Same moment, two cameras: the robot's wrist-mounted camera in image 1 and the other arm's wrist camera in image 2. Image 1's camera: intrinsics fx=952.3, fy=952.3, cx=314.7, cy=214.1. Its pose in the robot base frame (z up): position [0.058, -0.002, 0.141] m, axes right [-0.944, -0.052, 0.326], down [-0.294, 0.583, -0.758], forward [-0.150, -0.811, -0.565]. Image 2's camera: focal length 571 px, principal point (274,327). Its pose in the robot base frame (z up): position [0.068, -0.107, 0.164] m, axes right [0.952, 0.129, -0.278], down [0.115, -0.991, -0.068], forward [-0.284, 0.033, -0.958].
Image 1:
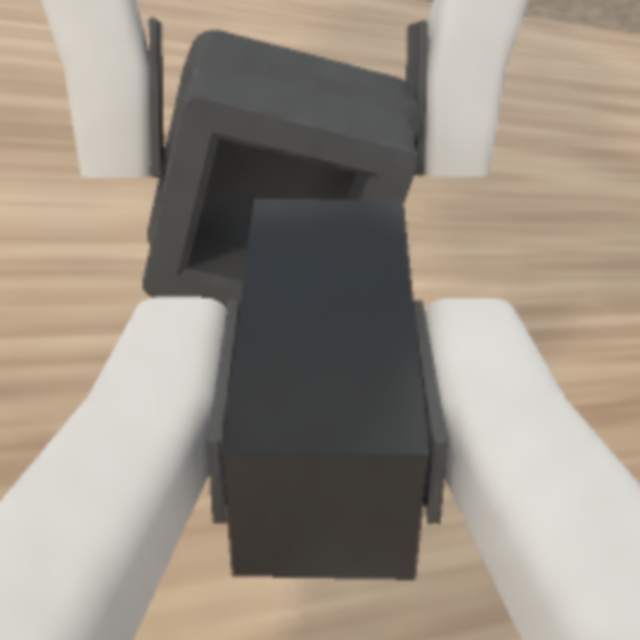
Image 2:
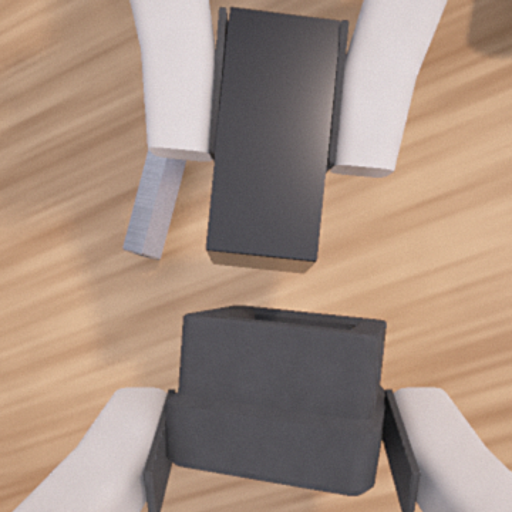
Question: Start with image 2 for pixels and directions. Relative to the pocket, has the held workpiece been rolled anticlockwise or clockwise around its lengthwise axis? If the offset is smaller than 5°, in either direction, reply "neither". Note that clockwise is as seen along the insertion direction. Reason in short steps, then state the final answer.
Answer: Across its tip, its midline runs from (208,258) to (311,268)
Matched to the pocket, that would run from (211,260) to (310,267)
So it's rolled about 15° anticlockwise
Answer: anticlockwise

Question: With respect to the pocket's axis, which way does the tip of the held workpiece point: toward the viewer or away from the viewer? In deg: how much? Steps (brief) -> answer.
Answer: If it were straight, the held workpiece would be seen about 90° from end-on
It's seen about 97° from end-on
Its rear end leans 97 - 90 = 7° away from the viewer, so its tip points toward the viewer
Answer: toward, 7°

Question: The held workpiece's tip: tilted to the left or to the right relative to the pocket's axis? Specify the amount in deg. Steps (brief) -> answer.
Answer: Tip at (260,263)
30 mm back along its center line: (277,89)
If it were straight, that would be at (275,80)
The difference has a component of 2.3 px to the right
At about 5.96 px/mm, that's 2.3 / 5.96 = 0.4 mm
Its rear end leans asin(0.4 / 30) = 1° that way, so its tip points to the left
Answer: left, 1°

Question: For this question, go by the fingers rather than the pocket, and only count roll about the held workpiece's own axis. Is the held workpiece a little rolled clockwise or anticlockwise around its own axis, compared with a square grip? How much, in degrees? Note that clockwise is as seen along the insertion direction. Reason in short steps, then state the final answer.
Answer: Across its tip, its midline runs from (208,258) to (311,268)
Square in the fingers, that would run from (208,258) to (311,268)
So it's rolled about 0°
Answer: 0°
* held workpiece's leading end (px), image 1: (328,258)
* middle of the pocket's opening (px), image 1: (275,227)
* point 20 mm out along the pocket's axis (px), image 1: (268,312)
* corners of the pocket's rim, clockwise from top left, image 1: (218,141), (369,179), (327,305), (185,272)
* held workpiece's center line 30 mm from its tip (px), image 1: (325,448)
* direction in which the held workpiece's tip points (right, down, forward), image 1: [0.02, -0.57, 0.82]
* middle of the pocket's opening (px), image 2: (295,317)
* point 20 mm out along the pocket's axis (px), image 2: (305,200)
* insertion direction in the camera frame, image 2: [-0.09, 0.99, 0.11]
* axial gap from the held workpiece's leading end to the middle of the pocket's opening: 8.7 mm
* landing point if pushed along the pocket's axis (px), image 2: (255,314)
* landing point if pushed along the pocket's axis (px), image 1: (327,224)
